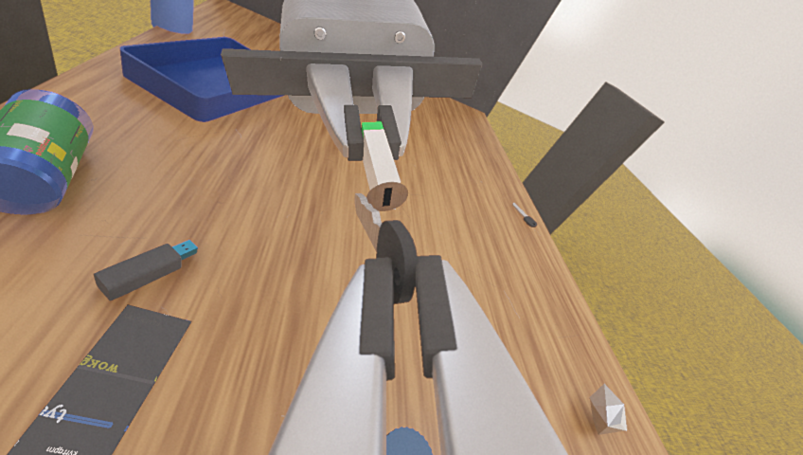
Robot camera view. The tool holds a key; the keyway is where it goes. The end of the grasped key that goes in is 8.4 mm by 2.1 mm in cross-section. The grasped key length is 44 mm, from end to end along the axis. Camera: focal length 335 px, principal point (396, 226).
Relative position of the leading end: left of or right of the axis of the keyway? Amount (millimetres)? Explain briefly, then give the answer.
Leading end at (357, 197), keyway at (387, 197)
Gap along the axis ≈ 0.6 mm
Pushed straight in, it lands at (357, 195)
Its miss has a component of 28.5 px left
Scale that way ≈ 3.07 px/mm
Offset = 28.5 / 3.07 = 9.3 mm
=> 9.3 mm left
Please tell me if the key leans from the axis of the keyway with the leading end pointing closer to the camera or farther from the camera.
Farther
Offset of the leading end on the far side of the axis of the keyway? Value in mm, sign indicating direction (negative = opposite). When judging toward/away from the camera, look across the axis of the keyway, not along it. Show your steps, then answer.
Leading end at (357, 197), keyway at (387, 197)
Gap along the axis ≈ 0.6 mm
Pushed straight in, it lands at (357, 195)
Its miss has a component of 8.4 px closer to the camera
Scale that way ≈ 2.03 px/mm
Offset = 8.4 / 2.03 = 4.1 mm
=> -4.1
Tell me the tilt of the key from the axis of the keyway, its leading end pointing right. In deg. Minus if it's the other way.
-10
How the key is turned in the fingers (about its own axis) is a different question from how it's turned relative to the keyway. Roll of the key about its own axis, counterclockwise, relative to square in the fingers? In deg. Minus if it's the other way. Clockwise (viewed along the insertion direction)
-11
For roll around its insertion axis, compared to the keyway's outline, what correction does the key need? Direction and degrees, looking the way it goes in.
Counterclockwise 7°
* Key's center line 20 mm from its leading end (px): (376, 229)
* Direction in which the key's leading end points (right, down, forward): [-0.34, -0.51, 0.79]
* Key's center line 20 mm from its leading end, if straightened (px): (368, 248)
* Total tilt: 21 degrees
